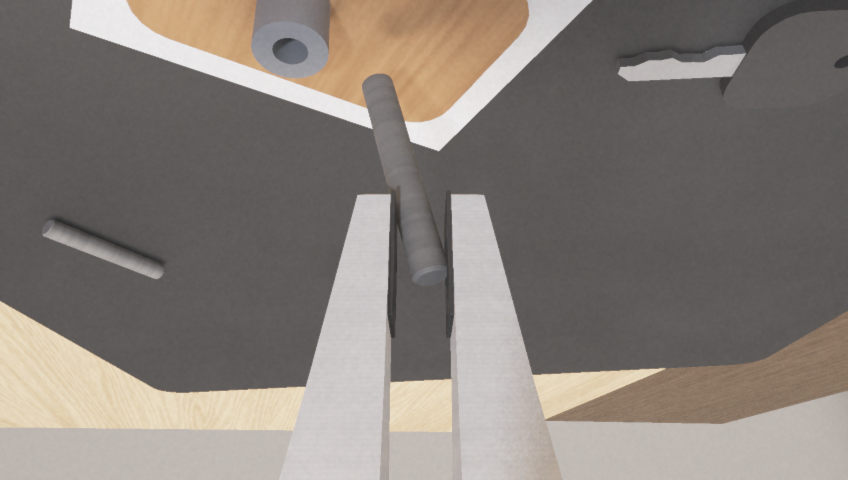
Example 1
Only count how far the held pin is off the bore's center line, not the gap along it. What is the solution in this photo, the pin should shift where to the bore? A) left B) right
A
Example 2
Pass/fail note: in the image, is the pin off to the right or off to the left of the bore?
Off to the right
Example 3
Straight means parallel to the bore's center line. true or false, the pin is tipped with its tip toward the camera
false
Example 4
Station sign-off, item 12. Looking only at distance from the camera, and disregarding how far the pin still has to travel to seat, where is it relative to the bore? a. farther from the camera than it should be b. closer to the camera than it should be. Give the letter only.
a
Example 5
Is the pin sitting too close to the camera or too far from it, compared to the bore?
Too far
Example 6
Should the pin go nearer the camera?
Yes
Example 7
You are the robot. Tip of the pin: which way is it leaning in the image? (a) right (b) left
b
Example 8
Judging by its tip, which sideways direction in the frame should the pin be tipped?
Right
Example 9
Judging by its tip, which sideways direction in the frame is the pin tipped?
Left
